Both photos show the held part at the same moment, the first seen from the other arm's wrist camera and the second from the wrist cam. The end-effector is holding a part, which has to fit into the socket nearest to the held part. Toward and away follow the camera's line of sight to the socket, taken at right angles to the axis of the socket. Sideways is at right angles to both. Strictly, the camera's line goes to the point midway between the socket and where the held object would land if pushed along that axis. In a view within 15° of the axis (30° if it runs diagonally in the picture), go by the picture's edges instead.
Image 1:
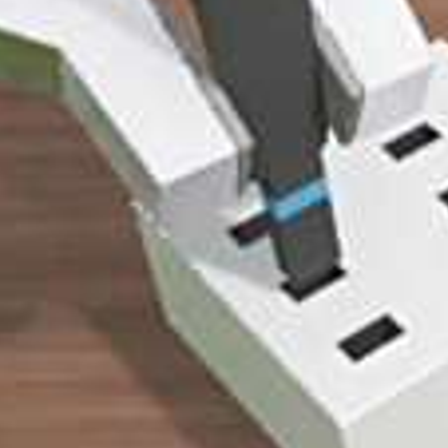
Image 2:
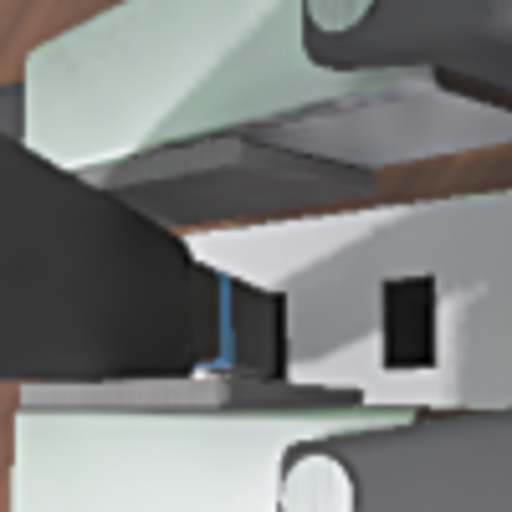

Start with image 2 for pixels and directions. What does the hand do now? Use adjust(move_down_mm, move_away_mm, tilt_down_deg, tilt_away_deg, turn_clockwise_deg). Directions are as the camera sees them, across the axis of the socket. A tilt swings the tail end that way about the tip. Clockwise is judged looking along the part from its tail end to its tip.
adjust(-0.1, 0.0, 0, 0, 0)
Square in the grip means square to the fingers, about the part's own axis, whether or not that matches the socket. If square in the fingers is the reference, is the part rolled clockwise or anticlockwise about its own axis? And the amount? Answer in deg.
4.7° anticlockwise
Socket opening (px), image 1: (313, 279)
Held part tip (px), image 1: (311, 265)
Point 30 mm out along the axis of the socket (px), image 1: (275, 100)
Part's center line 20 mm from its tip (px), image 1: (285, 148)
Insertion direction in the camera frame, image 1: [0.02, 0.74, 0.67]
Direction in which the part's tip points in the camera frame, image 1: [0.02, 0.74, 0.67]
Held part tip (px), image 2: (253, 335)
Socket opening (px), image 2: (262, 337)
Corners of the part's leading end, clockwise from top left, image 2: (231, 297), (273, 292), (276, 374), (233, 378)
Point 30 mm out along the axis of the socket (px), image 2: (136, 299)
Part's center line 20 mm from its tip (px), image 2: (171, 309)
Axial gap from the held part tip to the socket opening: 0.0027 m
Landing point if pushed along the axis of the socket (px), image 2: (262, 338)
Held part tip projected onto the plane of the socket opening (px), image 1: (314, 279)
